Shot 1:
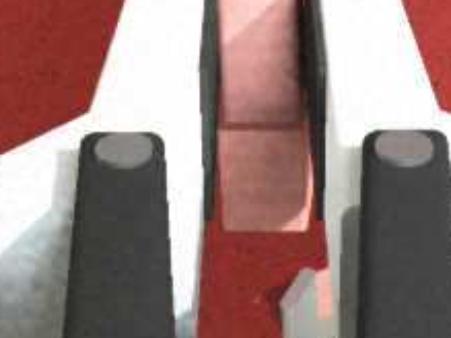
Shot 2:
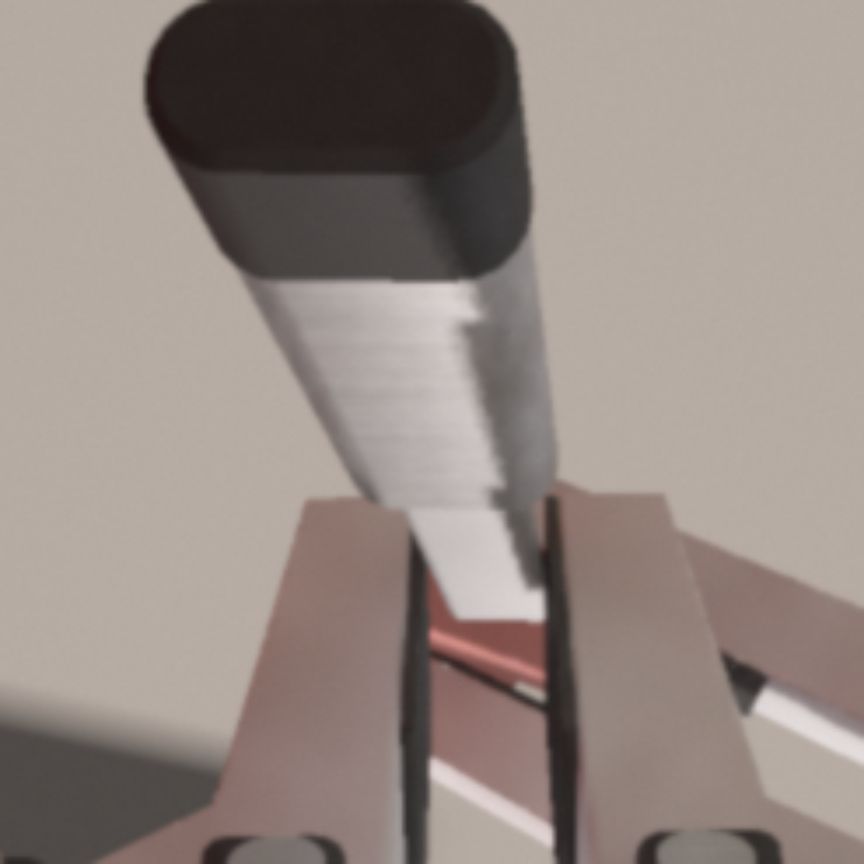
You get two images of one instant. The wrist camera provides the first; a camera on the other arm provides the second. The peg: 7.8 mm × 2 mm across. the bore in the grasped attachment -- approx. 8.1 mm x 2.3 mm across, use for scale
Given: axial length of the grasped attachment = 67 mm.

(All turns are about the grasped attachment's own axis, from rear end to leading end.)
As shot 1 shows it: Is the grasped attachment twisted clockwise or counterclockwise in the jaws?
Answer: clockwise

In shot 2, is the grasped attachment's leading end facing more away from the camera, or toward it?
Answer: toward

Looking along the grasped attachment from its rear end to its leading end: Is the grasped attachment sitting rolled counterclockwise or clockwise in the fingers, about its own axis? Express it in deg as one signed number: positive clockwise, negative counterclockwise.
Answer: 7
